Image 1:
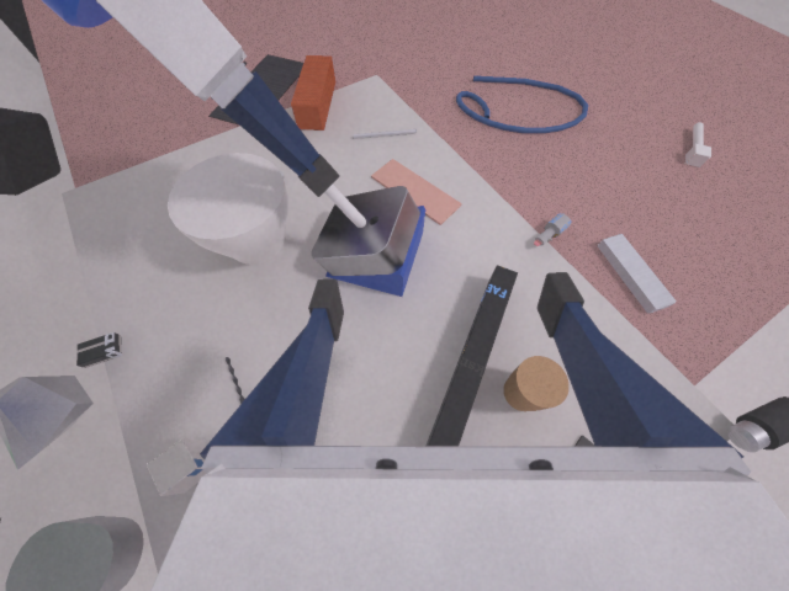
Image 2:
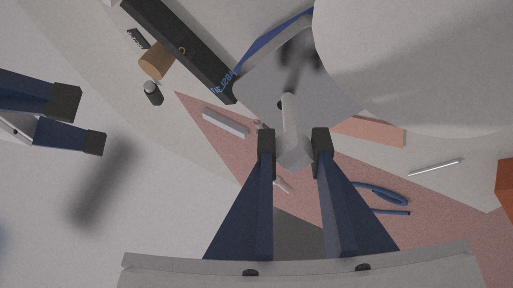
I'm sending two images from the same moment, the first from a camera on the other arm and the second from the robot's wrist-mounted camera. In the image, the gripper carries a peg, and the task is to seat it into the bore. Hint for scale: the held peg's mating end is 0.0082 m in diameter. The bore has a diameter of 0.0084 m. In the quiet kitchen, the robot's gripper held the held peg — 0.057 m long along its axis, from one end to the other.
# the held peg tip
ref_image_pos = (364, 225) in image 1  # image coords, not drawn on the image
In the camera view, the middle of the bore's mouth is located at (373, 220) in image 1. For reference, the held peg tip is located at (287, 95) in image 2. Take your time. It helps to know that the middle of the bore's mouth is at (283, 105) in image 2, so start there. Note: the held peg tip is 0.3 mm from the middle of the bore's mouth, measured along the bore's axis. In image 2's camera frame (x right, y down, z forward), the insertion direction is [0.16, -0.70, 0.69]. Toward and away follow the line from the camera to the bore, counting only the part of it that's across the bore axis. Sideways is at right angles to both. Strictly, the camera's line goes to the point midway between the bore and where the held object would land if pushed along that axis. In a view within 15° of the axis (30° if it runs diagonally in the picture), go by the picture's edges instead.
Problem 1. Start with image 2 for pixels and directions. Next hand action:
Swing the peg's rear end 7° to the left and 5° away from the viewer, pivoting on its tip. Shift the peg 2 mm to the left and 8 mm away from the viewer. Then push it straight in.
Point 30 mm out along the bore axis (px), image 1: (351, 190)
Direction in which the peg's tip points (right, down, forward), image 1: [0.58, 0.54, 0.62]
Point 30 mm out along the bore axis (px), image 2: (278, 137)
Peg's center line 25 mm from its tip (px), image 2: (290, 119)
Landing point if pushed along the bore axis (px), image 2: (287, 95)
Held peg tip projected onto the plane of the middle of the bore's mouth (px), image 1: (364, 225)
